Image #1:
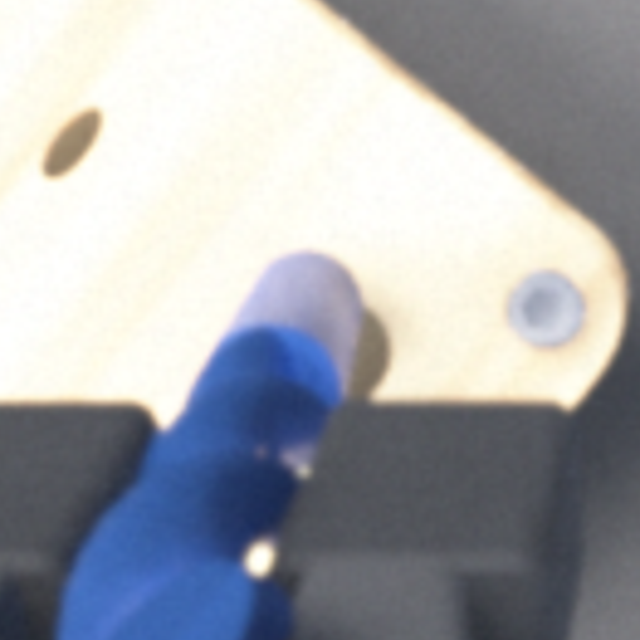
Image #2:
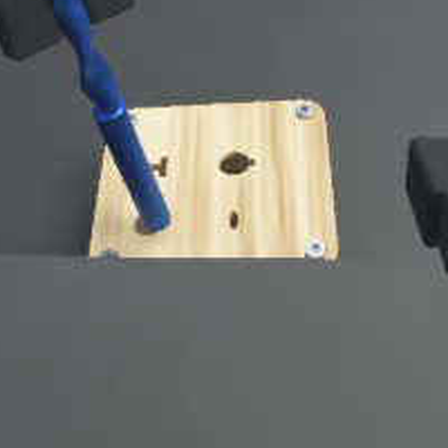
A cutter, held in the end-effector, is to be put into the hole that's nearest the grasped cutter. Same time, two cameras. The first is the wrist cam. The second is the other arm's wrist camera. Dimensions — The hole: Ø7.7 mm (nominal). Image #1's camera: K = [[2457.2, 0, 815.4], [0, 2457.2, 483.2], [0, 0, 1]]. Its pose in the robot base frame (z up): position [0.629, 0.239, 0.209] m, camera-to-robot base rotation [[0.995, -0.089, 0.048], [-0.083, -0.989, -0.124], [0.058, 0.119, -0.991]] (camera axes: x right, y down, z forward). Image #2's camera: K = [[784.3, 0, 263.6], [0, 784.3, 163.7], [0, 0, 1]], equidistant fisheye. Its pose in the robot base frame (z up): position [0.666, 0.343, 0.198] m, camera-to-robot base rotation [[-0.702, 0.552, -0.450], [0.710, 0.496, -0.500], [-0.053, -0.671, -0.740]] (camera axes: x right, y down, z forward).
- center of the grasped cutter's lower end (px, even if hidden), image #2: (158, 222)
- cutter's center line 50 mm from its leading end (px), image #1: (255, 428)
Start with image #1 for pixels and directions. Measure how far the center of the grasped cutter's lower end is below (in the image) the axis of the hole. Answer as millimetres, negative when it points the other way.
-4
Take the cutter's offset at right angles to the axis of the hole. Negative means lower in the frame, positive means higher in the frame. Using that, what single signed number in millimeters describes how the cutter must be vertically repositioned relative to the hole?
-4 mm
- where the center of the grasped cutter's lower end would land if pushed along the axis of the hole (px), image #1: (313, 299)
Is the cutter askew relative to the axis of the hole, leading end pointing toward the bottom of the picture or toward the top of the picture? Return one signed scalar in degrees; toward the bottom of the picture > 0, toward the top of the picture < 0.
-4
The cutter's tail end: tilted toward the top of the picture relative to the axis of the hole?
no
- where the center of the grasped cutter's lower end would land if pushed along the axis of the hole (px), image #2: (160, 229)
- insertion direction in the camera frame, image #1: [-0.06, -0.12, 0.99]
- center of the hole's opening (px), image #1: (334, 352)
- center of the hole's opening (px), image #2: (148, 223)
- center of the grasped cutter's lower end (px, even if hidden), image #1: (307, 301)
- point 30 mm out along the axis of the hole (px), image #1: (260, 389)
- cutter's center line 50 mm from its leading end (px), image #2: (93, 74)
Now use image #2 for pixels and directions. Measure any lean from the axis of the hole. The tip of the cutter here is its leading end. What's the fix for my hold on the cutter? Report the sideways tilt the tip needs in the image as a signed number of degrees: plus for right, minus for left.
-7°
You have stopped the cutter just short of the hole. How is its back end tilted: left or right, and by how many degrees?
Left, 7°
